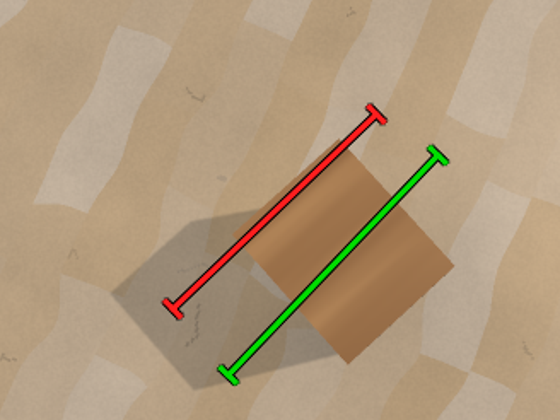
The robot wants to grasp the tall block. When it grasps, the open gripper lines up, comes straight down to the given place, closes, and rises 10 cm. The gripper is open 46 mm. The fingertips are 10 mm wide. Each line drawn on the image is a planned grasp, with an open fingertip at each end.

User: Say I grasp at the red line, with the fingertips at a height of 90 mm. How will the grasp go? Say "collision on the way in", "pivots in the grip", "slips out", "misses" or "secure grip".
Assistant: secure grip
